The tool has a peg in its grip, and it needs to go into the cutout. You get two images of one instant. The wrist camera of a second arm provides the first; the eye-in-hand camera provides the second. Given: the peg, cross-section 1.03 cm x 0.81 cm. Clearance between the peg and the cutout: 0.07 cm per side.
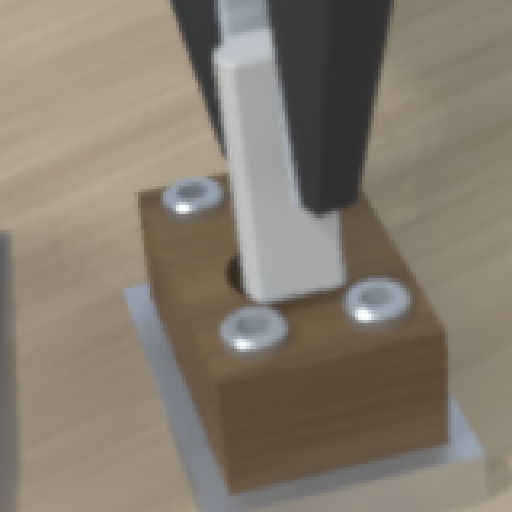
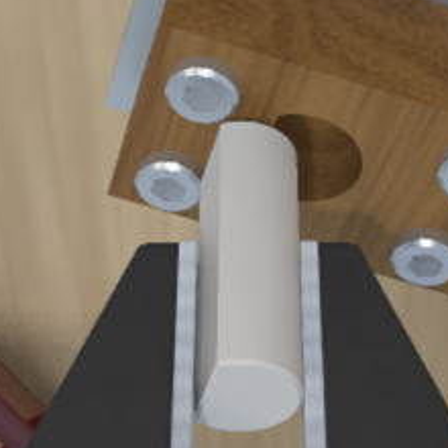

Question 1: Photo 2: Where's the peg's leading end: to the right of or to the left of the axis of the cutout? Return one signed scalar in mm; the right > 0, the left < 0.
-6

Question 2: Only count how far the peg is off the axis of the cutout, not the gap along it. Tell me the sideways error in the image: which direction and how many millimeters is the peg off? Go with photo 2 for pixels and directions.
Left, 6 mm

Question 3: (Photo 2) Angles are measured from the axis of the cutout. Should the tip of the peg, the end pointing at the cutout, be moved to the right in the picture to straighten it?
Yes

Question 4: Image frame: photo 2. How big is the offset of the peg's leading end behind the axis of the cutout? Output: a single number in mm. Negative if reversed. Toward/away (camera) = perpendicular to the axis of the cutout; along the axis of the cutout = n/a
-1

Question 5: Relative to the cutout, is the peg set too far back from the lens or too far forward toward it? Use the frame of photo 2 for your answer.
Too far forward toward the lens, 1 mm.

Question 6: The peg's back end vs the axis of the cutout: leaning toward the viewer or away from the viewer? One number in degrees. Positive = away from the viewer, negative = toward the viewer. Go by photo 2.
+1
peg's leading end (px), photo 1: [295, 284]
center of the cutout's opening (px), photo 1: [280, 269]
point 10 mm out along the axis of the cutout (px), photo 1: [273, 191]
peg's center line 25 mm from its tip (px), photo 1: [267, 59]
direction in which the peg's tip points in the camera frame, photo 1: [0.14, 0.88, 0.45]
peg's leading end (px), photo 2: [241, 157]
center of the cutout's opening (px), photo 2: [300, 159]
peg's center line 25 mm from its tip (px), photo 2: [240, 384]
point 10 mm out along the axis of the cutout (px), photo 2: [288, 237]
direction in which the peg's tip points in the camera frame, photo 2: [0.00, -0.71, 0.70]
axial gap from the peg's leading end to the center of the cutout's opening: 2 mm
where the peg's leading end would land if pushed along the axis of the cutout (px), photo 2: [244, 143]
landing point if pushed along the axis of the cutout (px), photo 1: [296, 298]

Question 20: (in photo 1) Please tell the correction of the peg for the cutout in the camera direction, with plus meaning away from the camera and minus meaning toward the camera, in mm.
+5 mm
